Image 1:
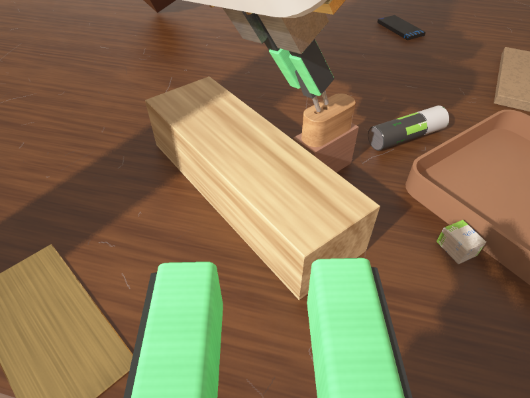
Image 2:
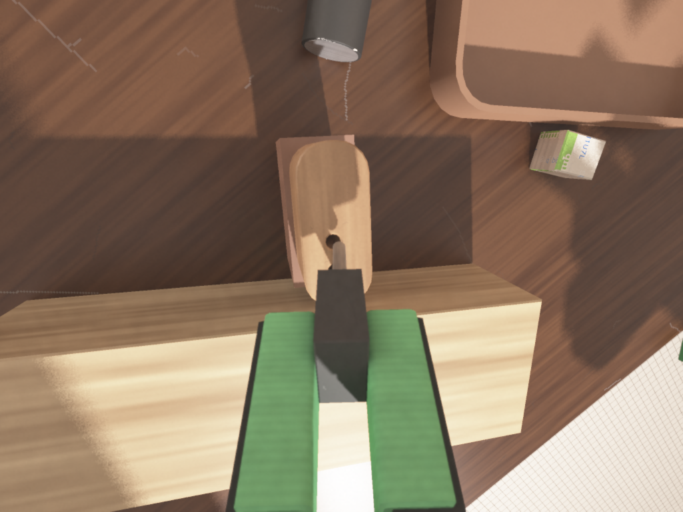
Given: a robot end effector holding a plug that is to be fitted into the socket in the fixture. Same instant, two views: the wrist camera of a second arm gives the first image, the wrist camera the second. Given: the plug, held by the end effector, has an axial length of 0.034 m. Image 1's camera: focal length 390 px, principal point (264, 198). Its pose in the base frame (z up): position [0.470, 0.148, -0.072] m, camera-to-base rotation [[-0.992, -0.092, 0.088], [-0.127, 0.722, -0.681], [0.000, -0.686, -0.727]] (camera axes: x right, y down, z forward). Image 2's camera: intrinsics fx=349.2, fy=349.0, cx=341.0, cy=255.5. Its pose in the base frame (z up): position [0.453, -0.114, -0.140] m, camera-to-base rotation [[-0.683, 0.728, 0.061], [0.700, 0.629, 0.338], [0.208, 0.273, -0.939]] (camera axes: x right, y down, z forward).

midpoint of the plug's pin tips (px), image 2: (339, 260)
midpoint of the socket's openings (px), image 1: (321, 110)
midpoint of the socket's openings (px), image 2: (334, 256)
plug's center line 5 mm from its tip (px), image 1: (320, 101)

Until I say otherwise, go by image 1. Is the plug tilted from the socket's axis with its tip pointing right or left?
right
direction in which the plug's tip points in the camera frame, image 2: [-0.02, -0.57, 0.82]
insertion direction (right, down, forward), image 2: [-0.21, -0.27, 0.94]
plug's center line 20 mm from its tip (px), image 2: (340, 316)
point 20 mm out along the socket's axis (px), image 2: (352, 283)
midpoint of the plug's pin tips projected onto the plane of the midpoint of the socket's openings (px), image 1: (322, 110)

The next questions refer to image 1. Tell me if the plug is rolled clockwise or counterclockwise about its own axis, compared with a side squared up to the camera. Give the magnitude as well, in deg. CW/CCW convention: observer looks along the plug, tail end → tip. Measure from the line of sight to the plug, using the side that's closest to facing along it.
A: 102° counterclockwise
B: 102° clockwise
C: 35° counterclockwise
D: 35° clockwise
C
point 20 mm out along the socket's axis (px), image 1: (324, 84)

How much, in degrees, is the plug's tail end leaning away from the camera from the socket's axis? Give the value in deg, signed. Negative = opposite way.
-7

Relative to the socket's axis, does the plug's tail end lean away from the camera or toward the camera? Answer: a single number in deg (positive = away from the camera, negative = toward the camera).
-7
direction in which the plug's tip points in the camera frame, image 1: [0.36, 0.61, 0.71]
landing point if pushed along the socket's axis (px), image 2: (337, 257)

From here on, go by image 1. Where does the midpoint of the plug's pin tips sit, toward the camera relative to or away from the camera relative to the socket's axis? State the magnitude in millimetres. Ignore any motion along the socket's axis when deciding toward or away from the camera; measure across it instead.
0.6 mm toward
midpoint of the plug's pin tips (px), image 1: (322, 107)
